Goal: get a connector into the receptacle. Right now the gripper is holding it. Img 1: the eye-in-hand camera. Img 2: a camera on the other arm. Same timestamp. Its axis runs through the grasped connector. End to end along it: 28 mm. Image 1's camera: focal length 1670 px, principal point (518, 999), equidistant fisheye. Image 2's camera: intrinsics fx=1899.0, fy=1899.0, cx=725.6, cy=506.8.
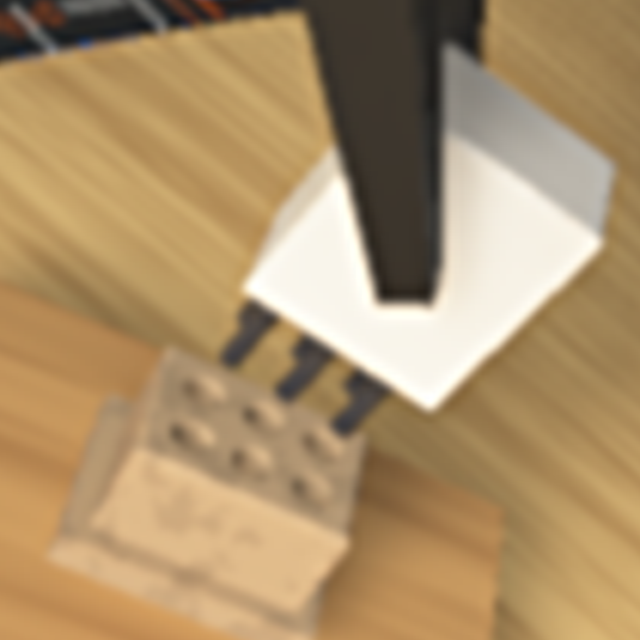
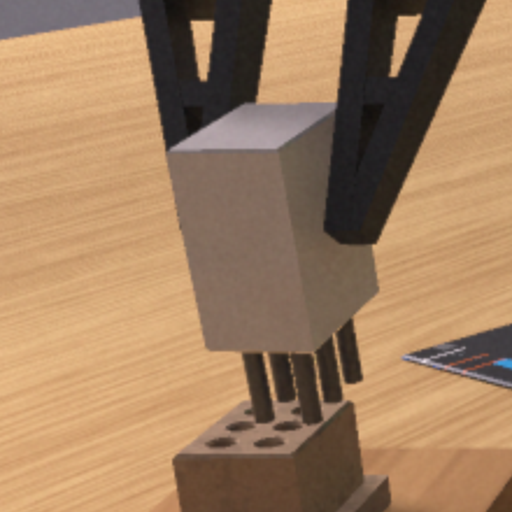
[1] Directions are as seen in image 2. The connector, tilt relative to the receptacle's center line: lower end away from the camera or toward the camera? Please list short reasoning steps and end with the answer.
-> Lower end at (310, 399)
20 mm back along its center line: (274, 207)
If it were straight, that would be at (282, 202)
The difference has a component of 3.7 px toward the camera
At about 1.99 px/mm, that's 3.7 / 1.99 = 1.9 mm
Its back end leans asin(1.9 / 20) = 5° that way, so its lower end points away from the camera
So: away

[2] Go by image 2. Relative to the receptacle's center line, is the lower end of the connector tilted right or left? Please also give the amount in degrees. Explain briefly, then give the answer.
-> Lower end at (310, 399)
20 mm back along its center line: (274, 207)
If it were straight, that would be at (282, 202)
The difference has a component of 8.6 px left
At about 10.65 px/mm, that's 8.6 / 10.65 = 0.8 mm
Its back end leans asin(0.8 / 20) = 2° that way, so its lower end points right
So: right, 2°

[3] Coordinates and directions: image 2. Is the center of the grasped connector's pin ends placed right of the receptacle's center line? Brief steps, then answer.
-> Lower end at (310, 399), receptacle at (265, 426)
Gap along the axis ≈ 2.9 mm
Pushed straight in, it lands at (314, 427)
Its miss has a component of 47.6 px right
Scale that way ≈ 10.13 px/mm
Offset = 47.6 / 10.13 = 4.7 mm
So: yes

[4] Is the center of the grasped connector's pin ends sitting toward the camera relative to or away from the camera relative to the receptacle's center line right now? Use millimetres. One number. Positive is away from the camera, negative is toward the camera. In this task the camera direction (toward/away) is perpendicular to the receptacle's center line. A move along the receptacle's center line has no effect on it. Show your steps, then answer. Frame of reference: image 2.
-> Image 2: lower end at (310, 399), receptacle at (265, 426)
Image 1: lower end at (292, 374), receptacle at (258, 440)
Let g be the gap along the axis, d the offset away from image 2's camera, and s the offset to the right in image 2
s ≈ 4.7 mm
In image 2 it looks 2.0 mm out along the axis: 0.96 g + 0.29 d = 2.0
In image 1 it looks -0.7 mm across the axis (right is positive): -0.8 d - 0.6 s = -0.7
Solving: g = 2.9 mm, d = -2.6 mm
So: -2.6
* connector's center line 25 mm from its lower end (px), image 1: (490, 162)
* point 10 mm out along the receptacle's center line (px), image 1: (317, 355)
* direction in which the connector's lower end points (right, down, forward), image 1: [-0.61, 0.35, 0.71]
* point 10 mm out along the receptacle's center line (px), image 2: (251, 330)
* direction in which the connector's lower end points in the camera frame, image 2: [0.07, 0.89, 0.45]
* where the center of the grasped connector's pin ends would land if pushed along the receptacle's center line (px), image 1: (275, 398)
